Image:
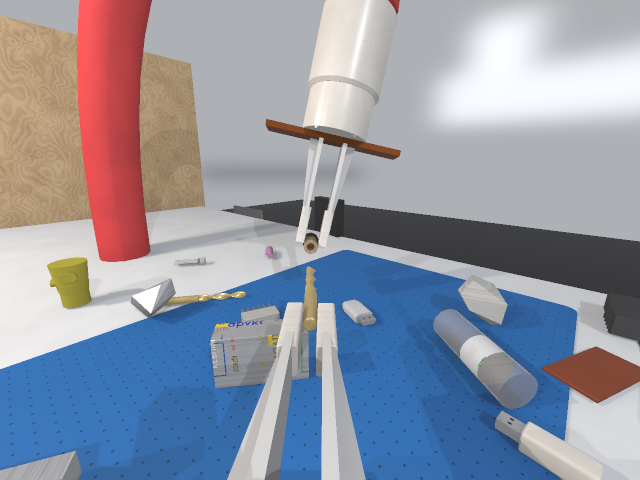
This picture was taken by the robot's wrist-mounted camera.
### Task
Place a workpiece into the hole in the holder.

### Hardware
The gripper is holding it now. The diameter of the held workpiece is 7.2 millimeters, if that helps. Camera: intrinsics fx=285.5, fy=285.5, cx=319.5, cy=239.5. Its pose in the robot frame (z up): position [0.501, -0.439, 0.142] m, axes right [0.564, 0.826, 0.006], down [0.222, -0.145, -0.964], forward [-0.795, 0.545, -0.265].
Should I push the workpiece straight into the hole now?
Not yet. Shift the workpiece 4.3 mm toward the top of the picture. Then guide it straight in.
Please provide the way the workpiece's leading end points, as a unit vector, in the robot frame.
[-0.84, 0.54, -0.06]
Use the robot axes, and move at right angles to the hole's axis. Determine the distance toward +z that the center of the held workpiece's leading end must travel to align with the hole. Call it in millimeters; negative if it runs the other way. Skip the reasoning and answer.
+4.3
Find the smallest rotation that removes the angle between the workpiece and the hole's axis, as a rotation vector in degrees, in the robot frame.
[0, 0, 1]
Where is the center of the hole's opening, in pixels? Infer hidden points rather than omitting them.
(310,247)
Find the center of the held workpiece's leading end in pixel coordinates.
(311,269)
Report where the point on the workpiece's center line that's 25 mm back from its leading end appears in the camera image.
(310,280)
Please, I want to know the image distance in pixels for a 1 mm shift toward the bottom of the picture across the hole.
1.0
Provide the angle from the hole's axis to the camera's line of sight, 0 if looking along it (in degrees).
13
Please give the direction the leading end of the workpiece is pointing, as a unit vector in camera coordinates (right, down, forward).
[-0.03, -0.21, 0.98]
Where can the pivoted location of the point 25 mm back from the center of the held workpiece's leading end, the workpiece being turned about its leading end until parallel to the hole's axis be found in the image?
(311,280)
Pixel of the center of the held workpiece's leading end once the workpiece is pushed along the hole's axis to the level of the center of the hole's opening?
(310,251)
